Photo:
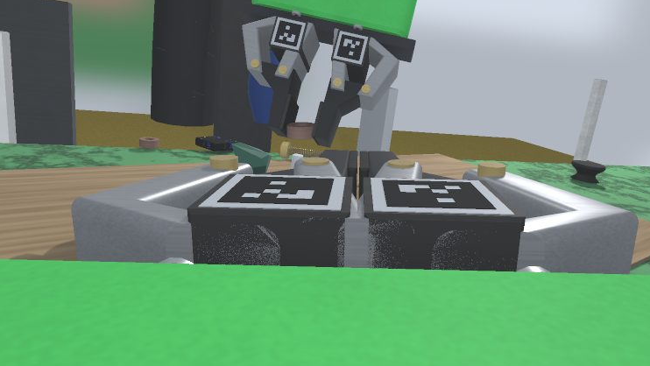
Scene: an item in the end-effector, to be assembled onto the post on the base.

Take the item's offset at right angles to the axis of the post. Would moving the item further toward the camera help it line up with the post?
No

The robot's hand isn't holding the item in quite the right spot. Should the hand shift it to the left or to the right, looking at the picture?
It should shift it to the left.

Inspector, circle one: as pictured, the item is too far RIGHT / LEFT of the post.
Right

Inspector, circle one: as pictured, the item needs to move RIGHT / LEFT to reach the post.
Left

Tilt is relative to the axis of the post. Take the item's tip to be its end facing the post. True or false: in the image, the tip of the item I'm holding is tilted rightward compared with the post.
True
